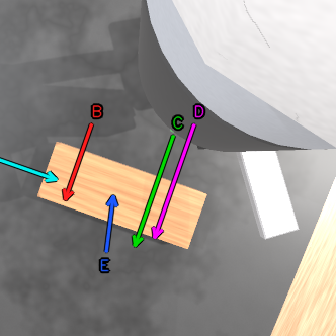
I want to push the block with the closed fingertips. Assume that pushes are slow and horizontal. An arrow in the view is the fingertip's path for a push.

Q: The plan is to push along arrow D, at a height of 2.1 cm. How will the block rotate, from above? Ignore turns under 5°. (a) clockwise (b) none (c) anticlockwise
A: a
